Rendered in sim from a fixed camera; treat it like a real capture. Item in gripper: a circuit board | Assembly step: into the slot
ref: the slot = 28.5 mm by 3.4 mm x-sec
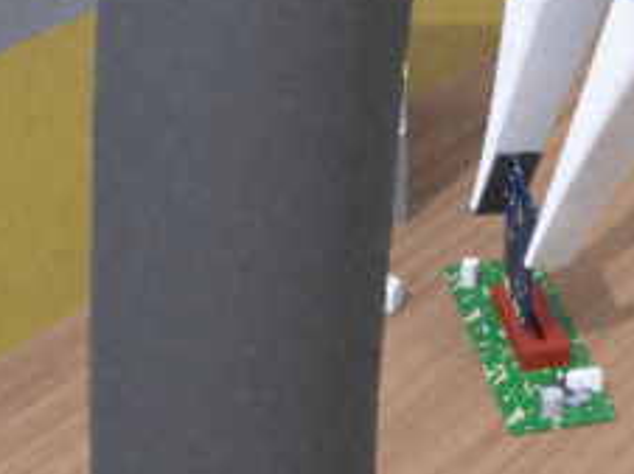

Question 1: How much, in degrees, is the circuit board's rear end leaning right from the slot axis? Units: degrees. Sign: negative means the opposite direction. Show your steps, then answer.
Tip at (515, 303)
50 mm back along its center line: (522, 185)
If it were straight, that would be at (519, 169)
The difference has a component of 4.2 px right
At about 3.23 px/mm, that's 4.2 / 3.23 = 1.3 mm
Its rear end leans asin(1.3 / 50) = 1° that way, so its tip points left
Answer: 1
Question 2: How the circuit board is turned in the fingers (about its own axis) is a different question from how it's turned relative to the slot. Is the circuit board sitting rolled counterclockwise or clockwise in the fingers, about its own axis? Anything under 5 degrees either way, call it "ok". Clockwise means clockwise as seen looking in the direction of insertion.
clockwise
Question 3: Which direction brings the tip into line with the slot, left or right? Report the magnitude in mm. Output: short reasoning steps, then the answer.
Tip at (515, 303), slot at (531, 315)
Gap along the axis ≈ 7.5 mm
Pushed straight in, it lands at (514, 323)
Its miss has a component of 16.1 px left
Scale that way ≈ 3.07 px/mm
Offset = 16.1 / 3.07 = 5.2 mm
Answer: right, 5.2 mm
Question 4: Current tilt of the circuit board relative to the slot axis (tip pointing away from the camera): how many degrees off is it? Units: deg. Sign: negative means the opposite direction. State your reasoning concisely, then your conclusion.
If it were straight, the circuit board would be seen about 56° from end-on
It's seen about 47° from end-on
Its rear end leans 56 - 47 = 9° toward the camera, so its tip points away from the camera
Answer: 9
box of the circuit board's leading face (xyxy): [502, 276, 528, 332]
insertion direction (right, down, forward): [-0.06, 0.89, 0.45]
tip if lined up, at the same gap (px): (531, 296)
